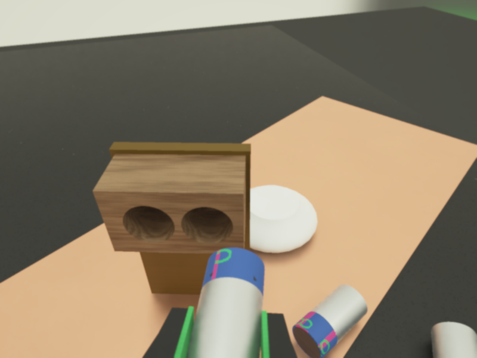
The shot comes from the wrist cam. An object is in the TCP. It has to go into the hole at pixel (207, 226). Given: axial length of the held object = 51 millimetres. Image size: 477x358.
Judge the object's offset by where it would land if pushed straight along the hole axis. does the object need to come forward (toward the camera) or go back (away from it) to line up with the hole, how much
back, 1.9 mm

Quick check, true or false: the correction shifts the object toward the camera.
False

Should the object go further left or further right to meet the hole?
left

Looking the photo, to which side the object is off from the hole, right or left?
Right

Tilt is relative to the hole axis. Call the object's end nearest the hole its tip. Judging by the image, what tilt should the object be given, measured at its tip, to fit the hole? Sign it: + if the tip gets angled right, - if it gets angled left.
-3.7°
